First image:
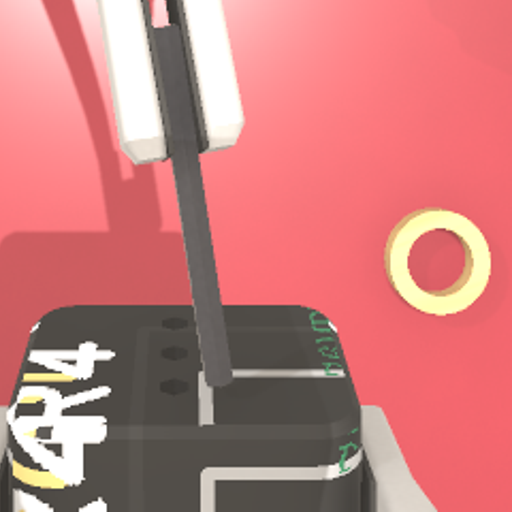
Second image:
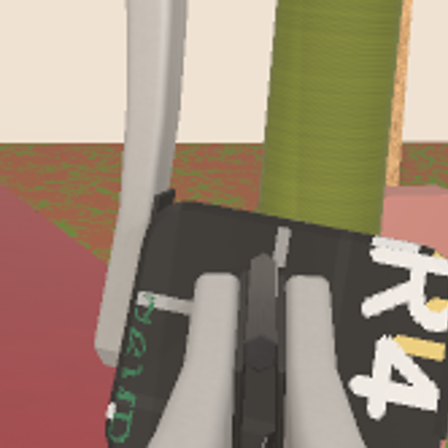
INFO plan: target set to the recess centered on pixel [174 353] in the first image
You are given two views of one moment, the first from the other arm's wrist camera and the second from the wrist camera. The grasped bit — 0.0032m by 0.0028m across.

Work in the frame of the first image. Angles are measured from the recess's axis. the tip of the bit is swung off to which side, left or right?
right

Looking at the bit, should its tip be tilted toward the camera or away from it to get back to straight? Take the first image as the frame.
away

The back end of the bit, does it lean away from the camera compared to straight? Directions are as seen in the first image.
Yes

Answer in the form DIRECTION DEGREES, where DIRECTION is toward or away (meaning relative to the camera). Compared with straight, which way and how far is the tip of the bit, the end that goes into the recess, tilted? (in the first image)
toward 8

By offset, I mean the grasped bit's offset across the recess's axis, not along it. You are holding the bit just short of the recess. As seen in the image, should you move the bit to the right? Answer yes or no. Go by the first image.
No

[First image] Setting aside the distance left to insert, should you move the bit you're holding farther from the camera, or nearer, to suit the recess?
Farther

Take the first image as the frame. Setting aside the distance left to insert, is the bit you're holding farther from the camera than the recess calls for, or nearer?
Nearer

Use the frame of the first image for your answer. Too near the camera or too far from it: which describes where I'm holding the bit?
Too near the camera.
